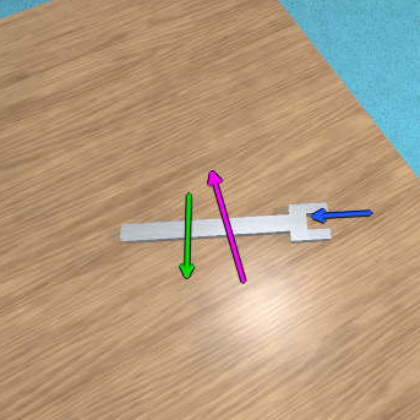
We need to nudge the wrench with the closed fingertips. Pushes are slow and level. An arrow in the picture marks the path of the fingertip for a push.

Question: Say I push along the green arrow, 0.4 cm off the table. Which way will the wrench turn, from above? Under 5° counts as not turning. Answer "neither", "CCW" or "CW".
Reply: CCW

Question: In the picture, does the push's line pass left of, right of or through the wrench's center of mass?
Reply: Left of it

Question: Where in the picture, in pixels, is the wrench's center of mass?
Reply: [235, 227]

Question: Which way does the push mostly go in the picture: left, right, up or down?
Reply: down

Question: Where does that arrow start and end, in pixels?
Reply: From [189, 195] to [186, 276]
